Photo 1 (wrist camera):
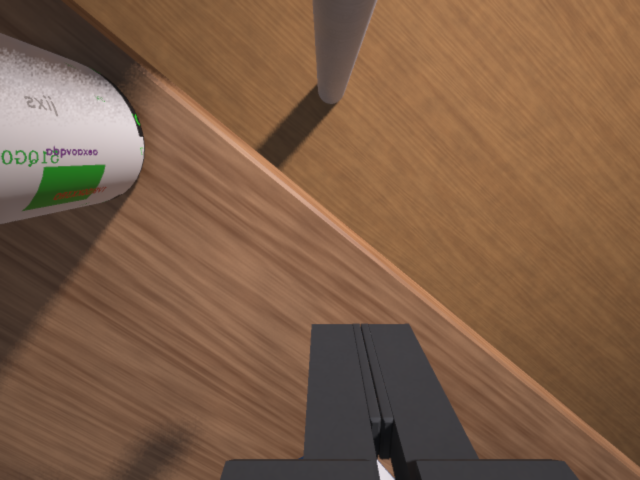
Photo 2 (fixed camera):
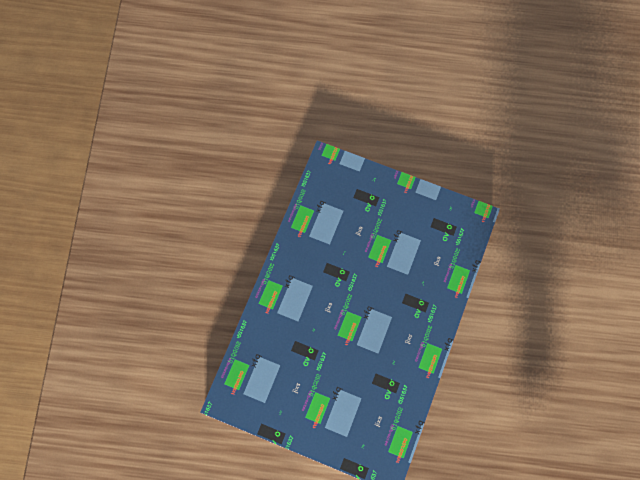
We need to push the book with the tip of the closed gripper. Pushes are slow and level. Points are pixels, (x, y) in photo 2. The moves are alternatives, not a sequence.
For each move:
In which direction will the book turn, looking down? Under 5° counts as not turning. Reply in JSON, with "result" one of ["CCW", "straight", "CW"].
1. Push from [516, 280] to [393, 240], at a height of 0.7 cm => {"result": "CCW"}
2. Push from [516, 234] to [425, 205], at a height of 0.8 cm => {"result": "CCW"}
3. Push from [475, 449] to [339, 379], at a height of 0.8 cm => {"result": "CW"}
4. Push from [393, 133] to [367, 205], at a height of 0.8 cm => {"result": "straight"}
